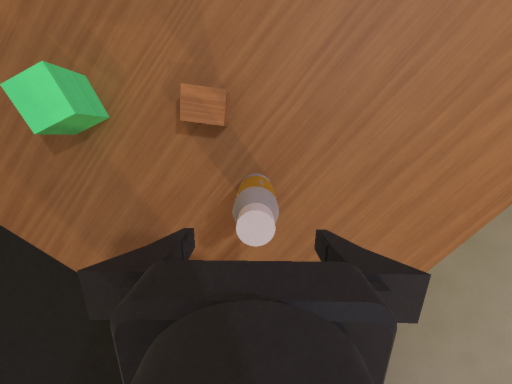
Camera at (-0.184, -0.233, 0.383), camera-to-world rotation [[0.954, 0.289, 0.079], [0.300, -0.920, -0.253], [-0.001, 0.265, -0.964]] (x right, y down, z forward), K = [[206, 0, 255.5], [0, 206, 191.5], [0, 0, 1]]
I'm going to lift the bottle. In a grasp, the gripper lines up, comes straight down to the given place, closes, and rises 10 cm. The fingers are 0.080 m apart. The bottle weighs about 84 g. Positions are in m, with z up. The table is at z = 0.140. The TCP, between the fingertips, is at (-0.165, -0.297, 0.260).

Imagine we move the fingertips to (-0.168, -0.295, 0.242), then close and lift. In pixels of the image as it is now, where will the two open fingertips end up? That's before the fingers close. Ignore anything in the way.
(198, 222) and (306, 224)

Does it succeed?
Yes
